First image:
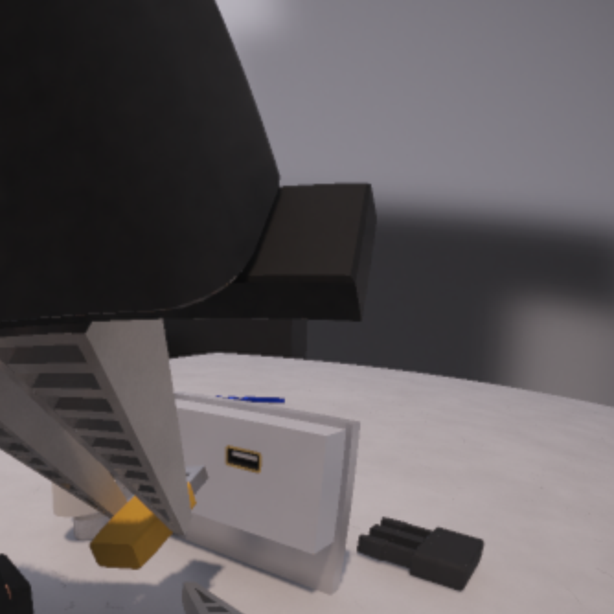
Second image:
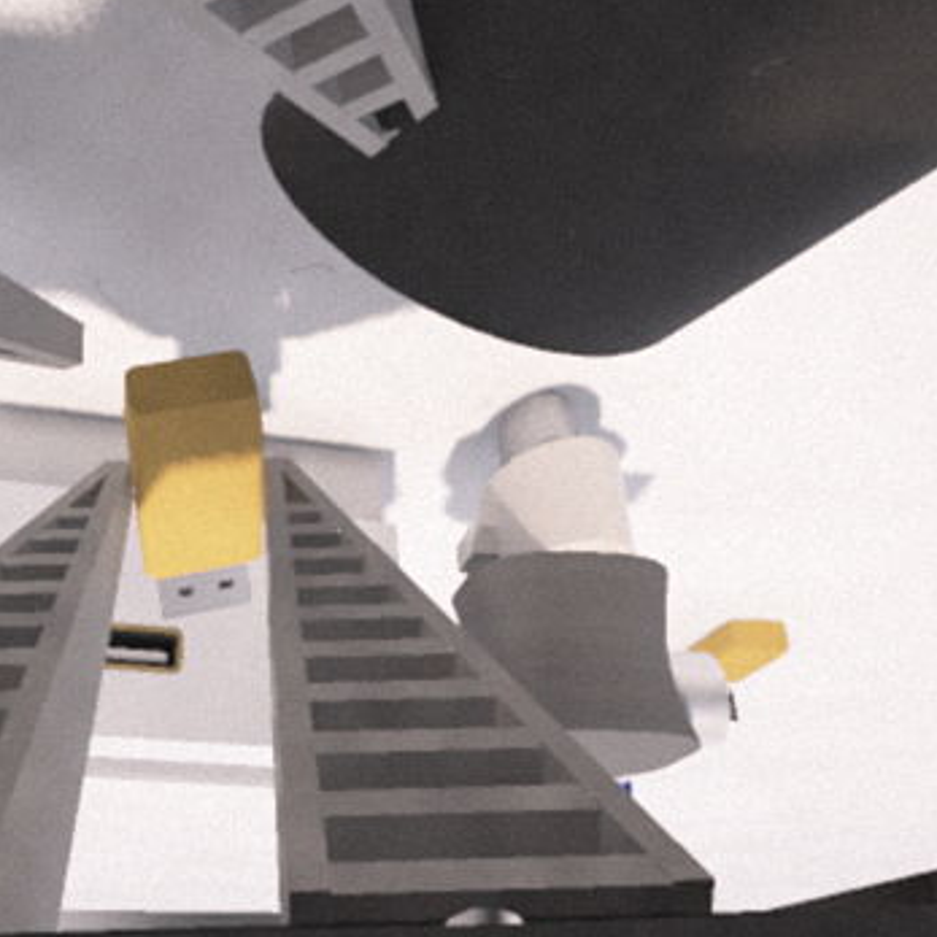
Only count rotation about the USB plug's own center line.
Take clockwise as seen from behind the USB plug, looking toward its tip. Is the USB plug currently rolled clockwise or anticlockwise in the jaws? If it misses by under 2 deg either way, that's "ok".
anticlockwise
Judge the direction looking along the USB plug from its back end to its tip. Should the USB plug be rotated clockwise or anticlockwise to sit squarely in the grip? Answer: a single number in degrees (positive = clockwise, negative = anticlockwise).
11
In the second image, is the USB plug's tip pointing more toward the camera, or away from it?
away
